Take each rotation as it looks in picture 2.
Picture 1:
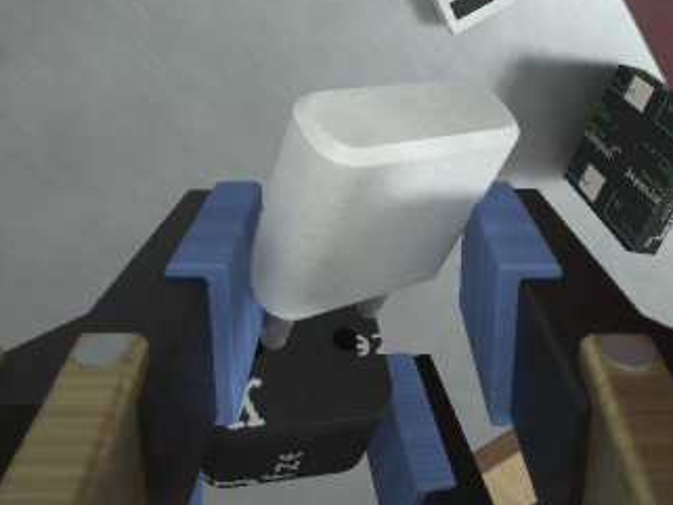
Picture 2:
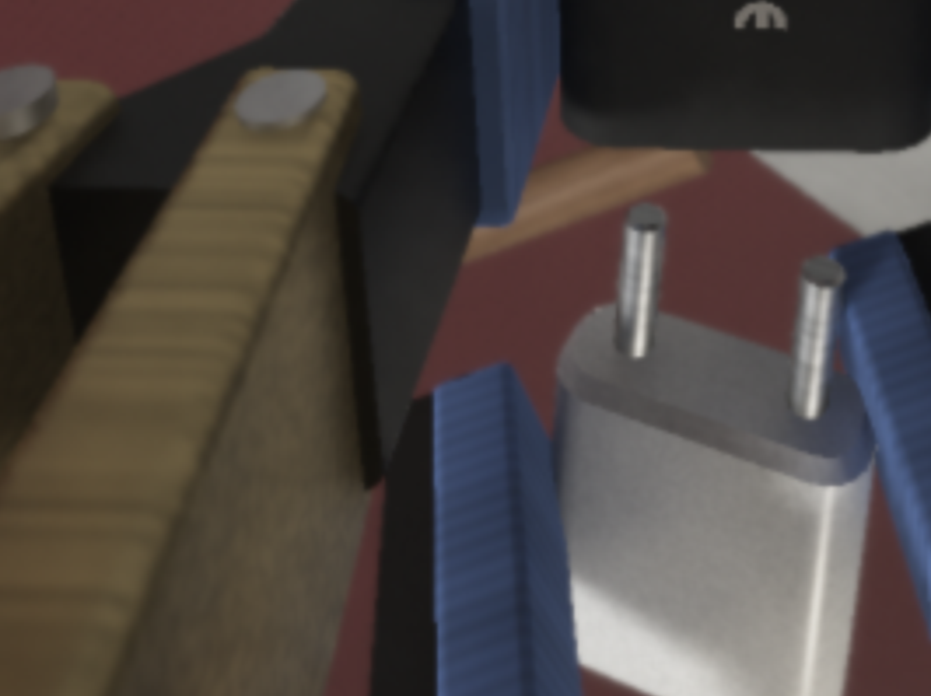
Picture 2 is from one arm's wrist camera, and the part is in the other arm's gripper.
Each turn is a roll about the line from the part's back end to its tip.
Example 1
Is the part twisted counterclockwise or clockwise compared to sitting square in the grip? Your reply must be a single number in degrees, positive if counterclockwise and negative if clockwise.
-29
